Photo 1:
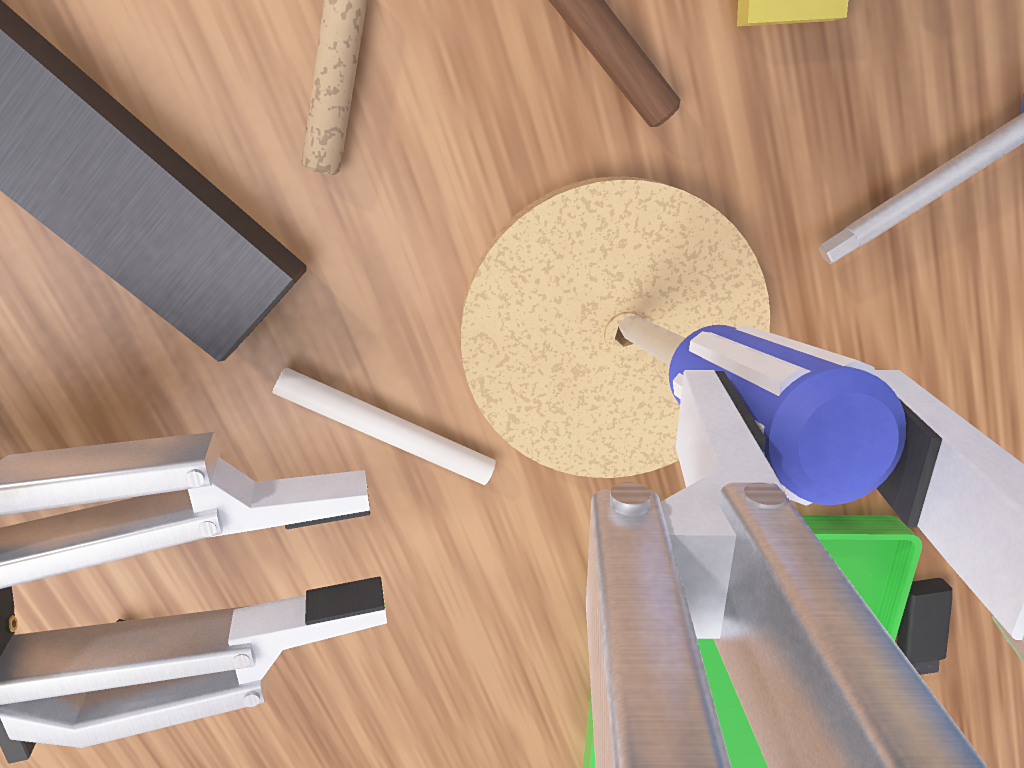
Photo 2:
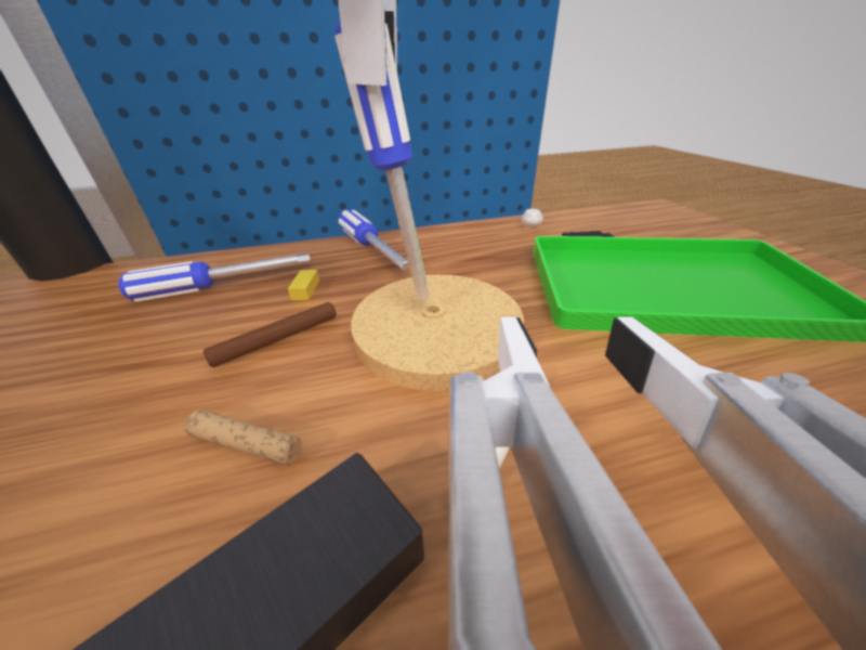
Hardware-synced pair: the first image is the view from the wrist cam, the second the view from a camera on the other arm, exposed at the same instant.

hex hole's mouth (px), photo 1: [627, 334]
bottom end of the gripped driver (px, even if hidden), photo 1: [630, 326]
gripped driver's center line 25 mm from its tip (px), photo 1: [651, 337]
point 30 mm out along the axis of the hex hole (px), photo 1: [647, 365]
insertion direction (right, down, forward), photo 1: [-0.05, -0.36, 0.93]
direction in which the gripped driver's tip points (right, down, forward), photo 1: [-0.07, -0.20, 0.98]
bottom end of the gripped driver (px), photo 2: [423, 298]
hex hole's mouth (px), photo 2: [433, 309]
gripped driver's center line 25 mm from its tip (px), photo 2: [415, 260]
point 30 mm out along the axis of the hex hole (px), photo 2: [432, 265]
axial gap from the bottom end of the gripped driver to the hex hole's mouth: 9 mm
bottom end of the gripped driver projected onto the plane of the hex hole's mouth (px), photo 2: [424, 309]
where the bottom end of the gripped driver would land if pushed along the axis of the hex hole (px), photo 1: [625, 319]

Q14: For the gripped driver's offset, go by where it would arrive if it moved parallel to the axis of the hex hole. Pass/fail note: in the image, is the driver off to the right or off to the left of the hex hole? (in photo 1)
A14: Off to the left

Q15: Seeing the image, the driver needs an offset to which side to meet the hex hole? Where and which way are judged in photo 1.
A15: The right

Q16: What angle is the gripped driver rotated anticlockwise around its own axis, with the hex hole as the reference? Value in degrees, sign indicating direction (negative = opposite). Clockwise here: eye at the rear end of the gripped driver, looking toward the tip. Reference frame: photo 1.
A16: -16

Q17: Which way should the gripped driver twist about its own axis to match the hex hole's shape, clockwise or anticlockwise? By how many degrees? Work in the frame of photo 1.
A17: 16° anticlockwise

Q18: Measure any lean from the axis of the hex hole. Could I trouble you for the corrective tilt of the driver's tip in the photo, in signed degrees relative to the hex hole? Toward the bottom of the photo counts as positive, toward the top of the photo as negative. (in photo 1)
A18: -9°

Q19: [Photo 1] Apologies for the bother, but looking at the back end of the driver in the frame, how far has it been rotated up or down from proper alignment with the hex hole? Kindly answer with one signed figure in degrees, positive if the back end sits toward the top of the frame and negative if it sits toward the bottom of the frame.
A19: +9°

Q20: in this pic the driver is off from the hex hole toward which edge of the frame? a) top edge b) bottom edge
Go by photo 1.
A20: a

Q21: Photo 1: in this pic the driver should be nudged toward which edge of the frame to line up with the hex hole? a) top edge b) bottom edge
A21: b

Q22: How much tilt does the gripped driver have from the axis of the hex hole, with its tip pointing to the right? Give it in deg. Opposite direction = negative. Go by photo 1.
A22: -1
